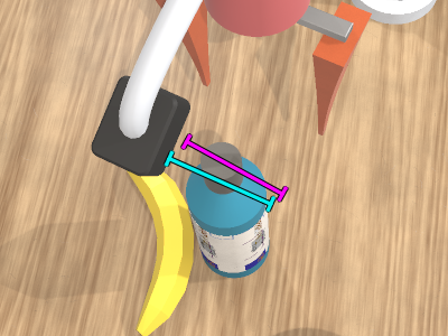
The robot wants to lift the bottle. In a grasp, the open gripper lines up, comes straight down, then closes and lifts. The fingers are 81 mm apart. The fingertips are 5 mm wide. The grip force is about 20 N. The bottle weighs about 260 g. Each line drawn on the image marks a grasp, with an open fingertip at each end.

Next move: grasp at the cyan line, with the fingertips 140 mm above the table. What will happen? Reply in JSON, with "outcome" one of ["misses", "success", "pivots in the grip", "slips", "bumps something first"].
{"outcome": "success"}
